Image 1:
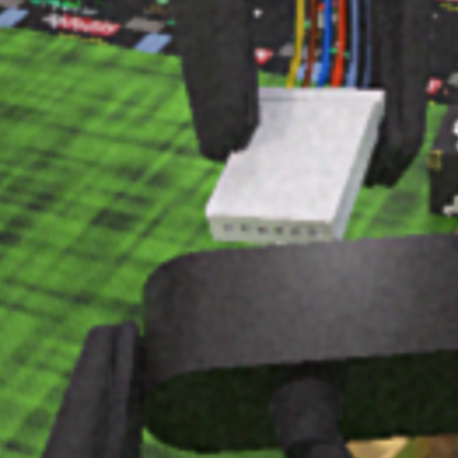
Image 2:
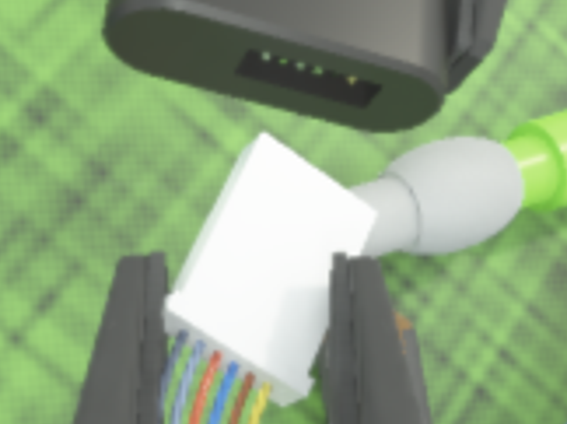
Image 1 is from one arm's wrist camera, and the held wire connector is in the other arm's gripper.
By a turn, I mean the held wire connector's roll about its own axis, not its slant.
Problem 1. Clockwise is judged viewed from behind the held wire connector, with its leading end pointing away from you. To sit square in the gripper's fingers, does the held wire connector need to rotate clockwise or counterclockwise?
Counterclockwise

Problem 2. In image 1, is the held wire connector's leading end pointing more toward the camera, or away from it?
Toward

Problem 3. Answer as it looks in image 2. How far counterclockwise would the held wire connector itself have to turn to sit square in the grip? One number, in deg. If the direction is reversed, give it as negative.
29

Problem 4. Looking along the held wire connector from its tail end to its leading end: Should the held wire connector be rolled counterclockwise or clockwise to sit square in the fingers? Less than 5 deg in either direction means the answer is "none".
Counterclockwise

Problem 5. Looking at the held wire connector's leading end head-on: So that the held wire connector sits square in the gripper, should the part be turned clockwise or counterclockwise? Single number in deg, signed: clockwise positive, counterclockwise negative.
29
